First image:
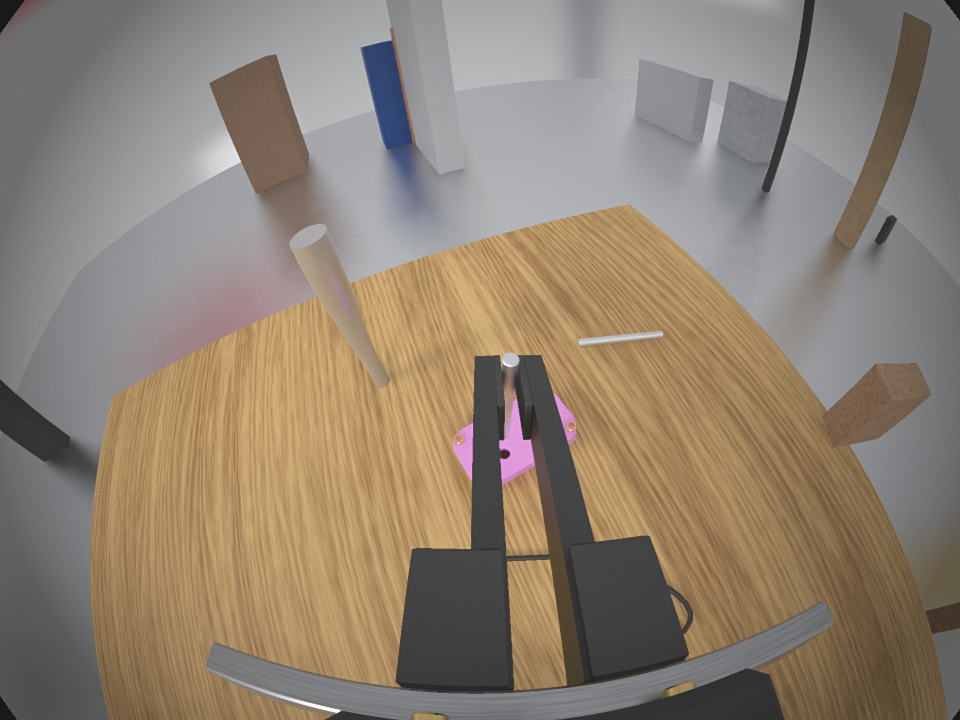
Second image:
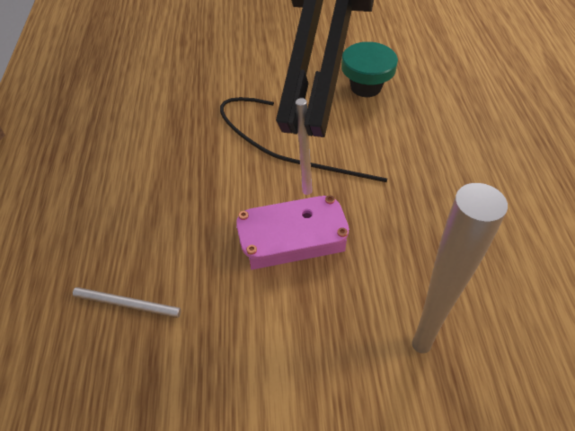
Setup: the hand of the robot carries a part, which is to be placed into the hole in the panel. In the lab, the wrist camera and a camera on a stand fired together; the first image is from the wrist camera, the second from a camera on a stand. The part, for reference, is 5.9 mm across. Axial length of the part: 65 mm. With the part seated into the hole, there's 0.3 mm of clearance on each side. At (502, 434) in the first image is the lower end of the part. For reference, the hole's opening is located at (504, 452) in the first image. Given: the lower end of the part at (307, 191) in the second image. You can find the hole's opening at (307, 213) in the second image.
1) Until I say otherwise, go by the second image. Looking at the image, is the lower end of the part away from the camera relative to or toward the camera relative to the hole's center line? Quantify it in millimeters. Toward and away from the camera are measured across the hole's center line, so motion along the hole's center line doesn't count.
toward, 0.8 mm
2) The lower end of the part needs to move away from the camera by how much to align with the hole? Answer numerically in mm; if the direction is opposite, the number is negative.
0.8
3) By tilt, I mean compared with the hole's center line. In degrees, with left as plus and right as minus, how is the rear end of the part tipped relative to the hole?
+4.4°
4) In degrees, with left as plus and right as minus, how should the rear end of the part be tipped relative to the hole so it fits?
-4.4°
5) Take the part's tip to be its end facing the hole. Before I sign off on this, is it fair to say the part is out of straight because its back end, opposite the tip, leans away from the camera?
Yes
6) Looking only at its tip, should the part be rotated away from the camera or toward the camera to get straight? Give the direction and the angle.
Away from the camera, 3.3°
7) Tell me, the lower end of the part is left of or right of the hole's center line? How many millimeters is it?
left, 0.3 mm
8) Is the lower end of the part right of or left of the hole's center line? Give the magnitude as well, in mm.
left, 0.3 mm
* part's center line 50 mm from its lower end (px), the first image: (508, 382)
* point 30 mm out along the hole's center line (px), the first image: (501, 429)
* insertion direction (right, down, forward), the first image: [0.09, 0.58, 0.81]
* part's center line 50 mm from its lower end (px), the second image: (302, 125)
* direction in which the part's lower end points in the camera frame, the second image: [0.08, 0.68, 0.73]
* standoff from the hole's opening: 21.6 mm
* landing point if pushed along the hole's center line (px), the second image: (306, 214)
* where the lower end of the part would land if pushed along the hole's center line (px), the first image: (504, 451)
